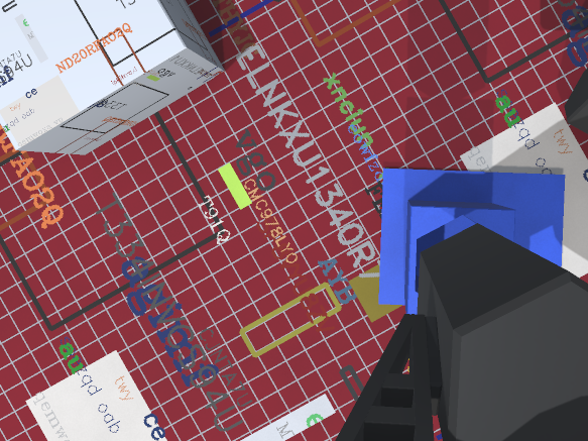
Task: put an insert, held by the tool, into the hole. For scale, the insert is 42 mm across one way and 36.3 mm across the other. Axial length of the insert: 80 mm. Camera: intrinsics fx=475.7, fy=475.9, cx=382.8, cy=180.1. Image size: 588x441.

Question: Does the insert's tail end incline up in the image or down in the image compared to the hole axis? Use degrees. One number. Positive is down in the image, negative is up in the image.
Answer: 0
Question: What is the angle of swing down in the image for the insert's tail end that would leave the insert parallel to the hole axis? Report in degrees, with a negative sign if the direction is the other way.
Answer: 0
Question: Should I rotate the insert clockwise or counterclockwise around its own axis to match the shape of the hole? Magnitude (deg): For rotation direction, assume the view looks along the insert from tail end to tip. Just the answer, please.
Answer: 1° counterclockwise
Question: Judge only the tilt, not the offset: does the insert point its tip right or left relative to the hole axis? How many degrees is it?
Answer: 1° left
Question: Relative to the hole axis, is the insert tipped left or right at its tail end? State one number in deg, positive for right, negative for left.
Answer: 1
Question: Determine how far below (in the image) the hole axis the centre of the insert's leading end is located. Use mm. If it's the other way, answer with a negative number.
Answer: -1
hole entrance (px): (461, 266)
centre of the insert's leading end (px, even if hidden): (473, 286)
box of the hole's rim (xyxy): [415, 217, 507, 316]
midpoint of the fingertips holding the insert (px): (518, 335)
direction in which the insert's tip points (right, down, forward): [0.01, -0.01, 1.00]
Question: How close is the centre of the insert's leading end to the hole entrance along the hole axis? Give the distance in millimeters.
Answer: Can't tell exactly when looking along the axis: roughly 25 to 46 mm. A side view would help.
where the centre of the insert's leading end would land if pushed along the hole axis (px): (458, 265)
